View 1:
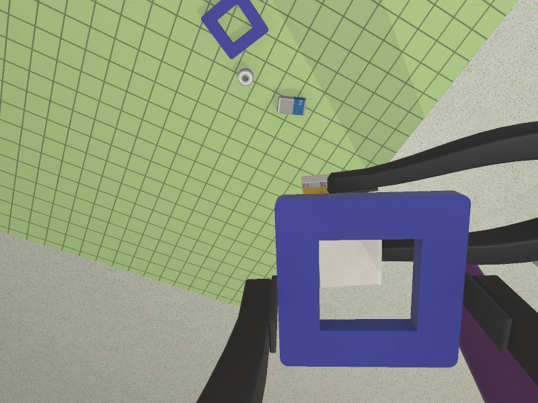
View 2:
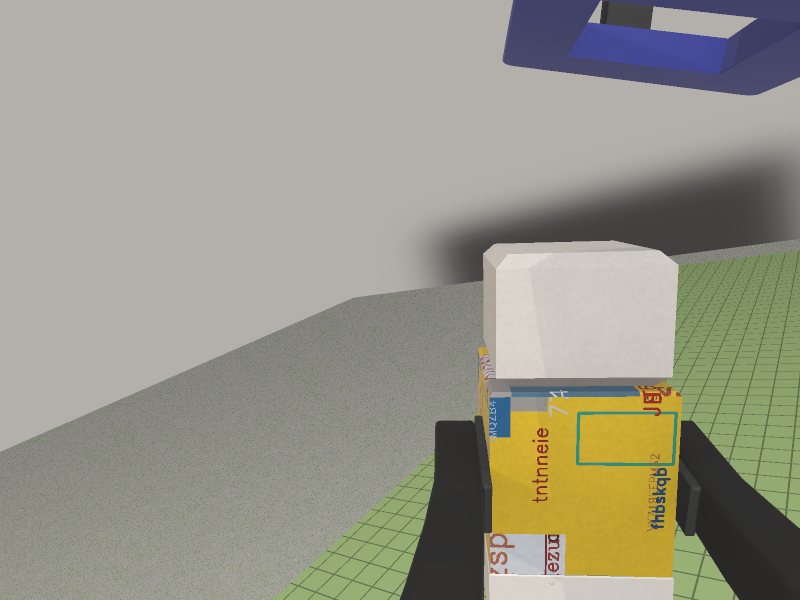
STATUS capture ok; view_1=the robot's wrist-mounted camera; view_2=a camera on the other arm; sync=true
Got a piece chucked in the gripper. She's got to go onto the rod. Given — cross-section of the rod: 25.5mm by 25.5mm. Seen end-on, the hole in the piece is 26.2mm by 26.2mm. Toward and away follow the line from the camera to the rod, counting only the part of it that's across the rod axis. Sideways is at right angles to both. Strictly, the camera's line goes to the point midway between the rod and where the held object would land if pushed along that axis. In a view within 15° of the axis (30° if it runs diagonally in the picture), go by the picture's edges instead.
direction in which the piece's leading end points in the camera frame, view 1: [0.06, -0.22, 0.97]
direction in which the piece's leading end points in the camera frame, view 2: [-0.15, 0.97, 0.17]
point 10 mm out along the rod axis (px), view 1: (352, 277)
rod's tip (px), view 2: (566, 246)
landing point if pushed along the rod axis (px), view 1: (347, 226)

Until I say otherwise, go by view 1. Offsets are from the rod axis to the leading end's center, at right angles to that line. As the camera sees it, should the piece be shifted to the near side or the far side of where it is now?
the far side

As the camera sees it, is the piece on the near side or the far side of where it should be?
the near side
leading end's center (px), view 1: (364, 277)

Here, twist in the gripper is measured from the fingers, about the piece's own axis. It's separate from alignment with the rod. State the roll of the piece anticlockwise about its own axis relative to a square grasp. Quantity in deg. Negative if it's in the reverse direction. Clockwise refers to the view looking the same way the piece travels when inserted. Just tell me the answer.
0
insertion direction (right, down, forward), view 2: [0.03, 0.99, 0.17]
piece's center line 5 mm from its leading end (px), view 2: (675, 8)
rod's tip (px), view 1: (348, 261)
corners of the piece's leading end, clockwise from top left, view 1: (275, 194), (460, 189), (448, 354), (280, 353)
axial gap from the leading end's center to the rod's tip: 30.9 mm

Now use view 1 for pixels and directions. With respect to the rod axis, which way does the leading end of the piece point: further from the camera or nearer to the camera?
further

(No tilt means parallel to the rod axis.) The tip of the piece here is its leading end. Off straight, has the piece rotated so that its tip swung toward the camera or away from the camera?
Away from the camera
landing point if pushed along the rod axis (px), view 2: (658, 244)
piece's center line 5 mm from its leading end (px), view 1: (368, 284)
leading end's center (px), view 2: (667, 42)
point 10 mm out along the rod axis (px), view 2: (567, 184)

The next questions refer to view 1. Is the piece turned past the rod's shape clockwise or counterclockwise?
clockwise

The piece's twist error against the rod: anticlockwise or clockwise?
The twist error is clockwise.

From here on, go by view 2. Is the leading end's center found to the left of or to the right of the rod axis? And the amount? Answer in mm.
right, 14.1 mm

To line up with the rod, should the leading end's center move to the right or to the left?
left
